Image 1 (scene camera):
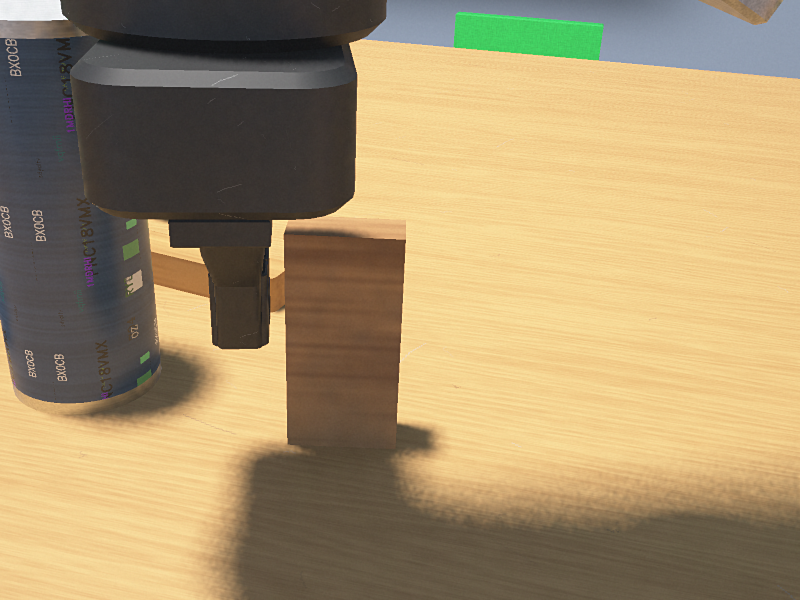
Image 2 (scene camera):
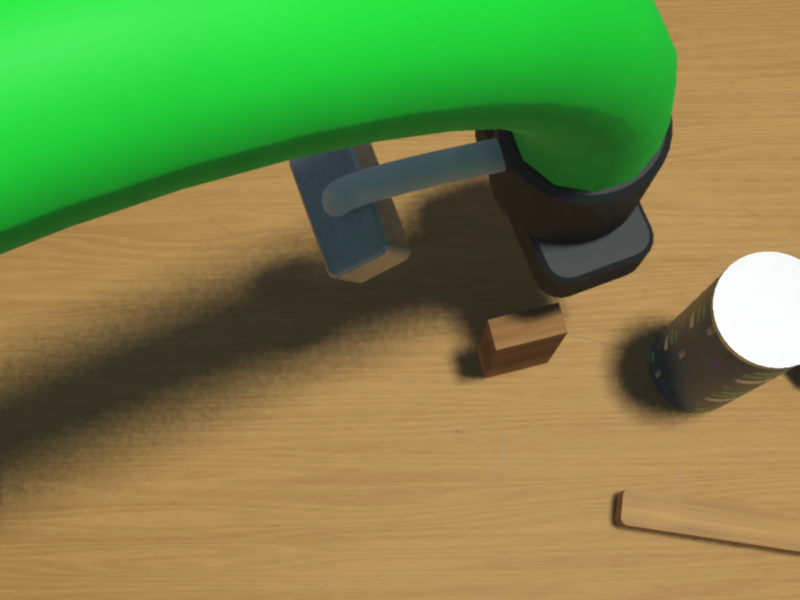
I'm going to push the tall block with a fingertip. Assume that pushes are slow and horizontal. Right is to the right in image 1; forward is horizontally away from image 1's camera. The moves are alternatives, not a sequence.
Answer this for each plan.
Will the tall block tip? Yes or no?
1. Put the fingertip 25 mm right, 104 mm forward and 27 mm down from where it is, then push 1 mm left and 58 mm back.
Yes
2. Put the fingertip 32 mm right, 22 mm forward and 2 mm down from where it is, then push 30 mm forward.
Yes
